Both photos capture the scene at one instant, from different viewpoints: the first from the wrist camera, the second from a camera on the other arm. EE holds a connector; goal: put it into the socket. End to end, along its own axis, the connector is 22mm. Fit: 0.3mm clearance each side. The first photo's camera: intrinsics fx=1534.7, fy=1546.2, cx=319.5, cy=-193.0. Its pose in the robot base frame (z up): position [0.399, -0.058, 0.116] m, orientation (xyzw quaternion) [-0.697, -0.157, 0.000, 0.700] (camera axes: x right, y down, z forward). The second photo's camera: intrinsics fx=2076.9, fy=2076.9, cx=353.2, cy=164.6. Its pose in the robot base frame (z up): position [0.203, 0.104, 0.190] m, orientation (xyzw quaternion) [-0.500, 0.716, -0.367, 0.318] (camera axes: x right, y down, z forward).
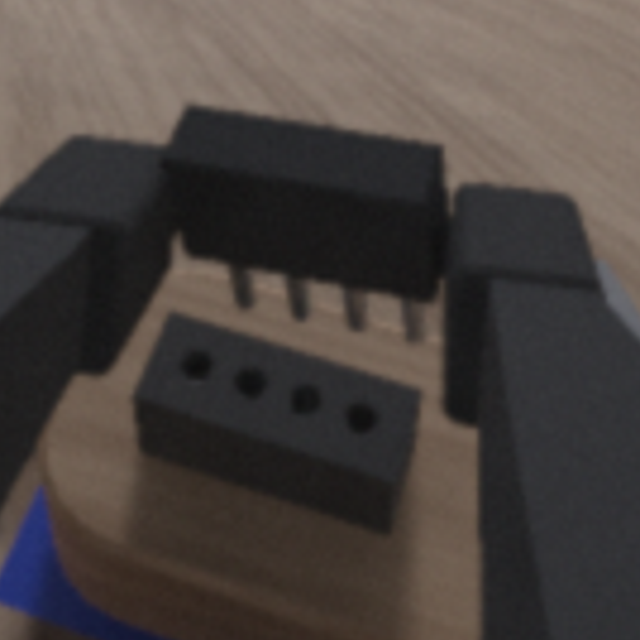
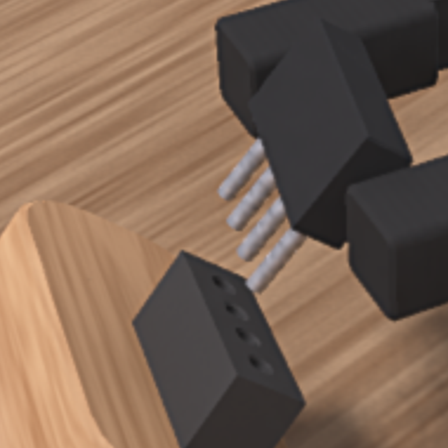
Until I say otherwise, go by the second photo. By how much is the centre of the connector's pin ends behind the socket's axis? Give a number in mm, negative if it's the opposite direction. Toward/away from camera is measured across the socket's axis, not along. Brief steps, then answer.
The second photo: leading end at [239, 239], socket at [242, 323]
The first photo: leading end at [329, 317], socket at [277, 392]
Let g be the gap along the axis, d the offset away from the second photo's camera, and s the offset to the right in the second photo
s ≈ -5.3 mm
In the second photo it looks 6.9 mm out along the axis: 0.94 g + 0.35 d = 6.9
In the first photo it looks 6.0 mm out along the axis: 0.47 g - 0.67 d - 0.57 s = 6.0
Solving: g = 7.1 mm, d = 0.6 mm
=> 0.6
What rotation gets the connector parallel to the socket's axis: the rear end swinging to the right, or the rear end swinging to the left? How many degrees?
4° left
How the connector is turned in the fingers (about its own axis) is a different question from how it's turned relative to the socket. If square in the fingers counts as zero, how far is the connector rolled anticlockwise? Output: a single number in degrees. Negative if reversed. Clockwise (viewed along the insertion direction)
-9
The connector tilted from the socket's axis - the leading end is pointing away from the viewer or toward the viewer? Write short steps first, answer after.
If it were straight, the connector would be seen about 71° from end-on
It's seen about 64° from end-on
Its rear end leans 71 - 64 = 7° toward the viewer, so its leading end points away from the viewer
=> Away
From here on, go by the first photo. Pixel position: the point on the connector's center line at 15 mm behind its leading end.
[310, 207]
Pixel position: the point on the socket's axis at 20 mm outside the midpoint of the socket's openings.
[278, 263]
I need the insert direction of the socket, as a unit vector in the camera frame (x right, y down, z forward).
[-0.02, 0.75, 0.66]
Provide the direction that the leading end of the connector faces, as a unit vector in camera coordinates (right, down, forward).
[0.11, 0.78, 0.61]
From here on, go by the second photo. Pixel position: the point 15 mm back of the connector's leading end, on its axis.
[323, 135]
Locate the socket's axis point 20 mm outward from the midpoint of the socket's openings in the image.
[348, 173]
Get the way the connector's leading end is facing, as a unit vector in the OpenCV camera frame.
[-0.59, 0.72, 0.38]
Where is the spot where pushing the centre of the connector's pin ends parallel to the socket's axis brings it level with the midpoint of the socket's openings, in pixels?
[202, 293]
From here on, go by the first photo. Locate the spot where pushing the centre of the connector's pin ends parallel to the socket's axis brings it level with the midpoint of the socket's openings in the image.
[327, 360]
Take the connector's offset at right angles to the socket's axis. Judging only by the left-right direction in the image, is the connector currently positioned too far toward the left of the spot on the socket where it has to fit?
No
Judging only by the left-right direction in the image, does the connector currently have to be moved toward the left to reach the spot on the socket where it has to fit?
Yes
